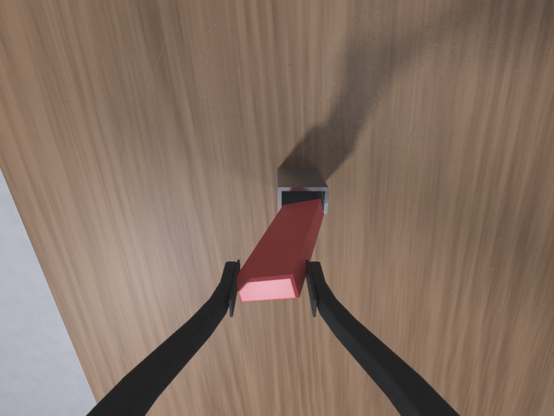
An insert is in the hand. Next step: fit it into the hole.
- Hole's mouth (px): [302, 201]
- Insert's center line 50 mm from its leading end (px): [288, 242]
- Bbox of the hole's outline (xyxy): [281, 190, 325, 210]
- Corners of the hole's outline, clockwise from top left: [281, 190], [325, 190], [323, 210], [281, 210]
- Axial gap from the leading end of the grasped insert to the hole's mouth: 3 mm
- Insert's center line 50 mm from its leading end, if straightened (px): [312, 242]
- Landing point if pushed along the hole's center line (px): [303, 207]

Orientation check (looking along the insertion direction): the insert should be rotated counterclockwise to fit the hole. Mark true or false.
False

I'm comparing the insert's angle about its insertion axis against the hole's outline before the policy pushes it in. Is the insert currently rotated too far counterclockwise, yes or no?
Yes.

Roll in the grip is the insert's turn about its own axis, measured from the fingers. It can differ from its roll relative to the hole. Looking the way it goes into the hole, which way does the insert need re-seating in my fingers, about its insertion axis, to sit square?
Clockwise

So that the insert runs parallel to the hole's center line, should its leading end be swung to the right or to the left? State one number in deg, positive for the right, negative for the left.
-14

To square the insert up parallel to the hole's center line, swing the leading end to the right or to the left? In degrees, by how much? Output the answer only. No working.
Left, 14°

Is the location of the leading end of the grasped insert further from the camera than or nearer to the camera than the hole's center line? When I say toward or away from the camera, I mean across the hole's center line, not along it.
Further
